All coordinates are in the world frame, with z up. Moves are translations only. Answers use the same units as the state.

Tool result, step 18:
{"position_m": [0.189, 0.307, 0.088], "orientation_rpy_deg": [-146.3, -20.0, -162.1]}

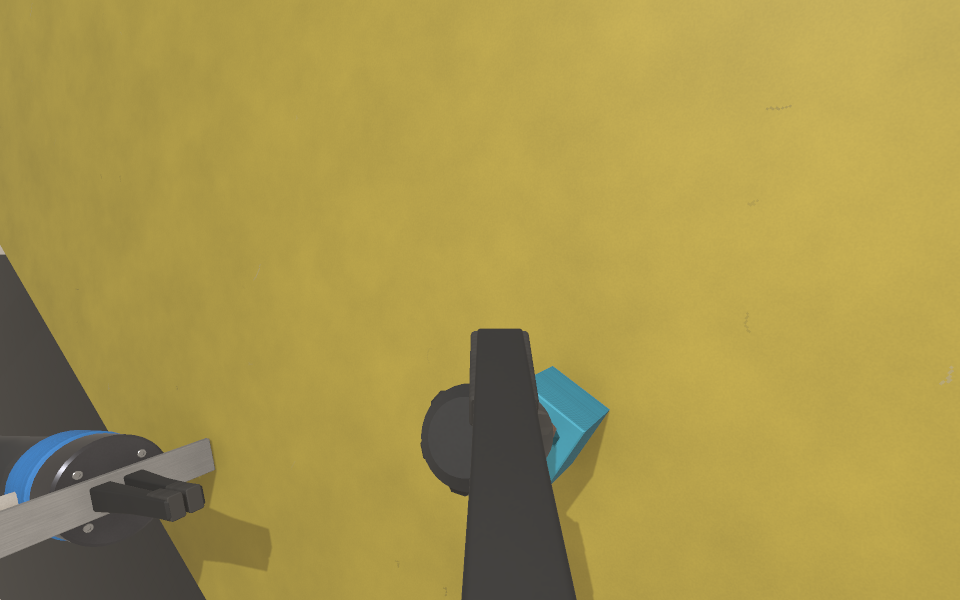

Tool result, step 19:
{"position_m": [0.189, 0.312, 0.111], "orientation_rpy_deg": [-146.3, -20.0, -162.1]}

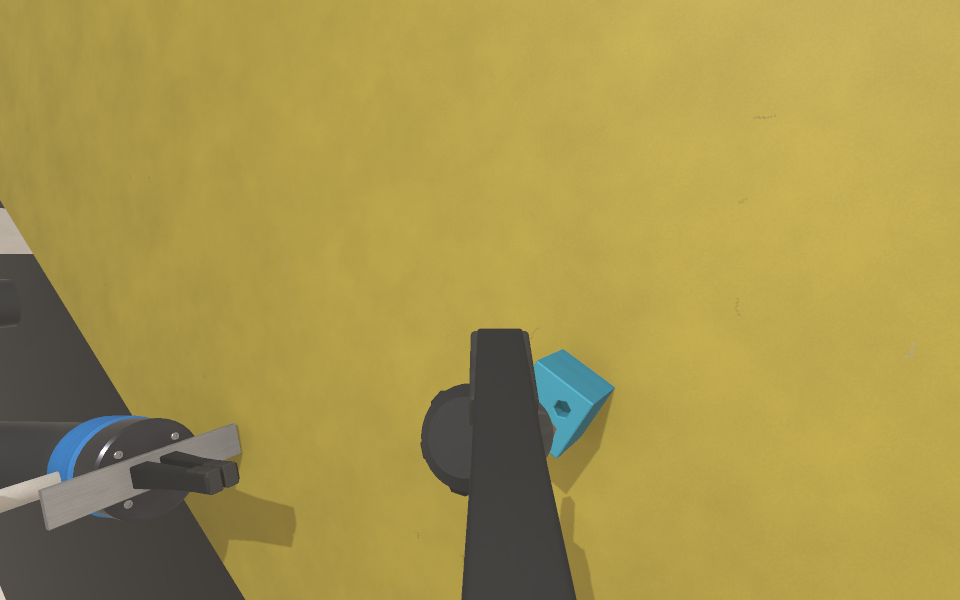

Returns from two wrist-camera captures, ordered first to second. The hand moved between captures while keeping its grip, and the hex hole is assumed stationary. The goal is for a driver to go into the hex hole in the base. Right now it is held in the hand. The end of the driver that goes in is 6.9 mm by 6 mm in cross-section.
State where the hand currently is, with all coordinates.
[0.189, 0.312, 0.111]

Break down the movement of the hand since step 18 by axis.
[0.000, 0.005, 0.023]
